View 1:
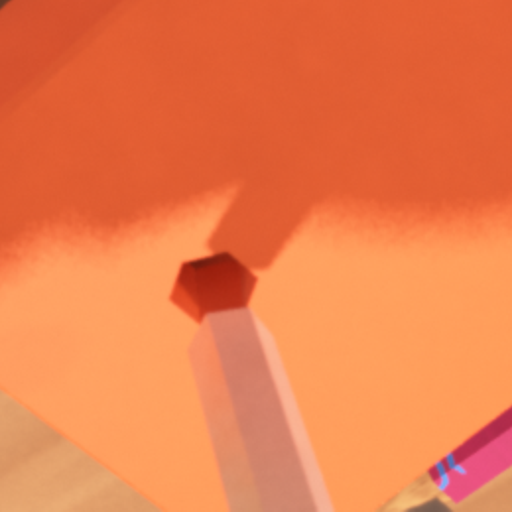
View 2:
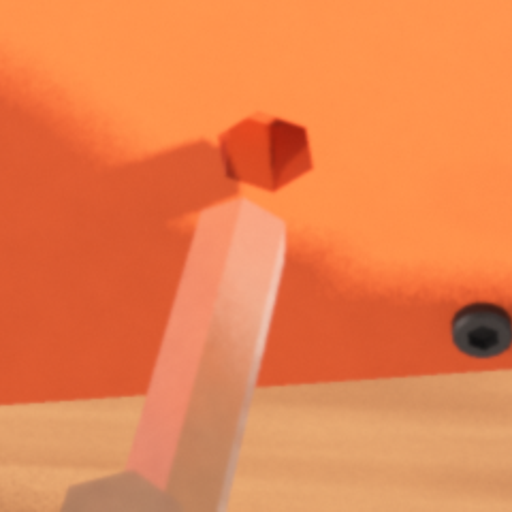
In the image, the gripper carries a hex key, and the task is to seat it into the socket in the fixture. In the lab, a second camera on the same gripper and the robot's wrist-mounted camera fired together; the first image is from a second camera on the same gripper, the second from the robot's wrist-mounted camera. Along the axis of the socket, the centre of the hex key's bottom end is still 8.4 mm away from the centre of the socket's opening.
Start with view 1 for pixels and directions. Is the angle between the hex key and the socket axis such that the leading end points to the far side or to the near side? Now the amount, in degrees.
Far side, 4 degrees

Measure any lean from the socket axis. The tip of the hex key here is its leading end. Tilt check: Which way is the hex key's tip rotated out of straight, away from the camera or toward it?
The tip is rotated 4° away from the camera.

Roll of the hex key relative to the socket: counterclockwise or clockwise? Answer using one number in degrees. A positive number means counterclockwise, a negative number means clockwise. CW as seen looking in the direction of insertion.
-10

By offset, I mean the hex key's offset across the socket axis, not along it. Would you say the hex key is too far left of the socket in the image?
No

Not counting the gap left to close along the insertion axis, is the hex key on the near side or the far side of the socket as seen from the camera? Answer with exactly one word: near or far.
near

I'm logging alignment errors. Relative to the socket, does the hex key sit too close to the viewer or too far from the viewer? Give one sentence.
It sits too close to the viewer.

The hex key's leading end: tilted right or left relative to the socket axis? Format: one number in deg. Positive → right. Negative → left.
-6
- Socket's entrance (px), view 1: (213, 288)
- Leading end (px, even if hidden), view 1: (229, 340)
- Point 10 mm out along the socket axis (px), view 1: (221, 365)
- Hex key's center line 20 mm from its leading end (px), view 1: (278, 503)
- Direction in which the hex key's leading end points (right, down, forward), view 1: [-0.22, -0.34, 0.91]
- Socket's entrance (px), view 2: (265, 152)
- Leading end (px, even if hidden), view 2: (243, 231)
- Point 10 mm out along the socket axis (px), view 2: (260, 241)
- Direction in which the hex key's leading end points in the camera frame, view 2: [0.21, -0.51, 0.83]
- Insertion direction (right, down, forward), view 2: [0.09, -0.50, 0.86]
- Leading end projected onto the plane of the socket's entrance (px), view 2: (248, 157)
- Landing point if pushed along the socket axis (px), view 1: (222, 277)
